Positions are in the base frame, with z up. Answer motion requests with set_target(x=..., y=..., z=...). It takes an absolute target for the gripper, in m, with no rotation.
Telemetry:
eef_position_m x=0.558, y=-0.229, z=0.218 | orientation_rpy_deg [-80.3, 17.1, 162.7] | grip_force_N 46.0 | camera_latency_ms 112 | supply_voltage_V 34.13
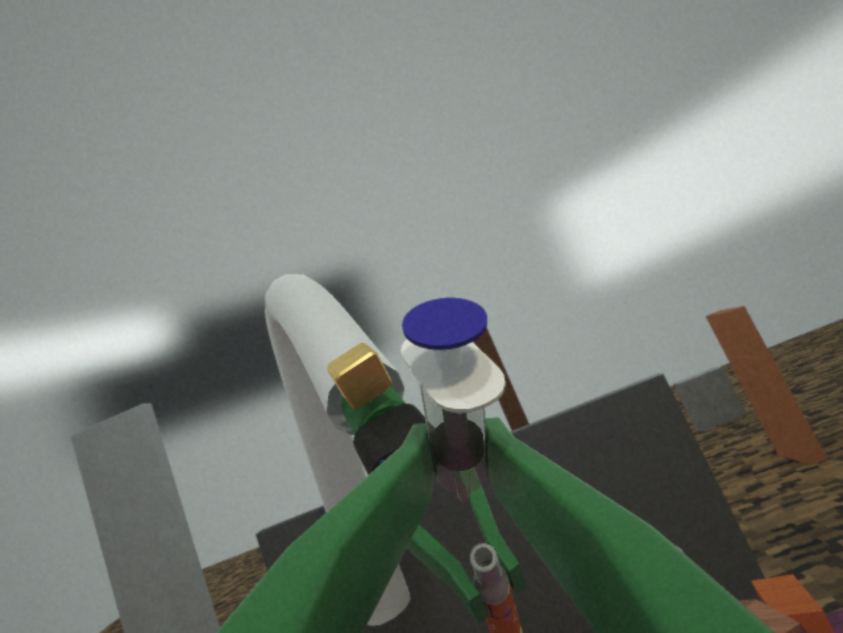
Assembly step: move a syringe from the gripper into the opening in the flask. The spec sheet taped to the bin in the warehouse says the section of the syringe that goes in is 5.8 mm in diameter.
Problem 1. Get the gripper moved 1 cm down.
set_target(x=0.558, y=-0.229, z=0.208)
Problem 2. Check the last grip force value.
46.0 N
